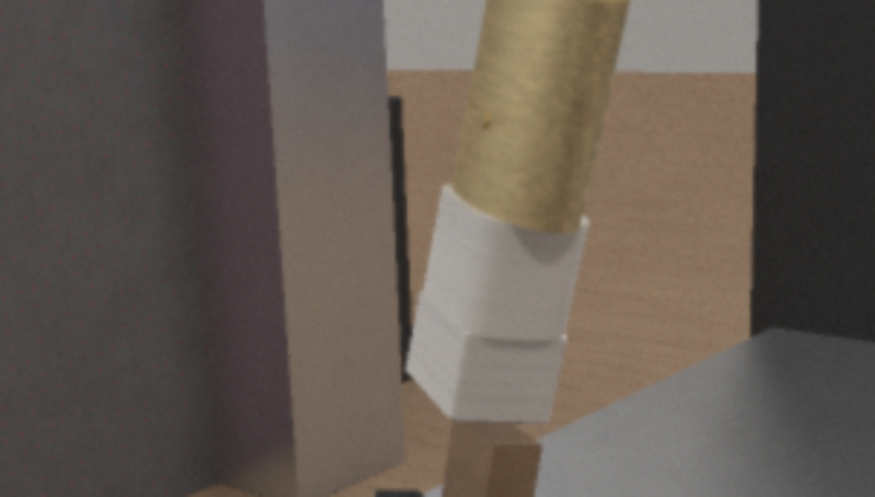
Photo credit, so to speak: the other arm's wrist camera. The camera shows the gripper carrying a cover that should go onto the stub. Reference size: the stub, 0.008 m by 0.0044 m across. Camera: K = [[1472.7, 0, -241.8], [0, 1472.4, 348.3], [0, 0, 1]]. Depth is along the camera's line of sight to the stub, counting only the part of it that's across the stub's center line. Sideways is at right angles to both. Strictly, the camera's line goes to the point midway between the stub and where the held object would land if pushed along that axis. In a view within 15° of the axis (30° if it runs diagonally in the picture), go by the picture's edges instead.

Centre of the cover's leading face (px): [473, 397]
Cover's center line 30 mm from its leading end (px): [540, 66]
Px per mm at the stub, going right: 12.3
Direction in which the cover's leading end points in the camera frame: [-0.01, 0.93, 0.36]
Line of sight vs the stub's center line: 72.0 degrees
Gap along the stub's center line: 3.0 mm
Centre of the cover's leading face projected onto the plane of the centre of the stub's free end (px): [469, 428]
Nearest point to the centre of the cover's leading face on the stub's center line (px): [501, 398]

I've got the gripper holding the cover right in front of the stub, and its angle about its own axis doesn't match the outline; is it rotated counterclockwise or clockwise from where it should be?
It's rotated 4.6° clockwise from where it should be.

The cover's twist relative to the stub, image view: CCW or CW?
CW

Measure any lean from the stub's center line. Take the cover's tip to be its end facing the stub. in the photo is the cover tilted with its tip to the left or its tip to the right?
left

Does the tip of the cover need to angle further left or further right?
Further right

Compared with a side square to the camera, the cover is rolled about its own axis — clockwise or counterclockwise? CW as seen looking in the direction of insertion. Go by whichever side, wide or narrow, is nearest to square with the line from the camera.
Counterclockwise
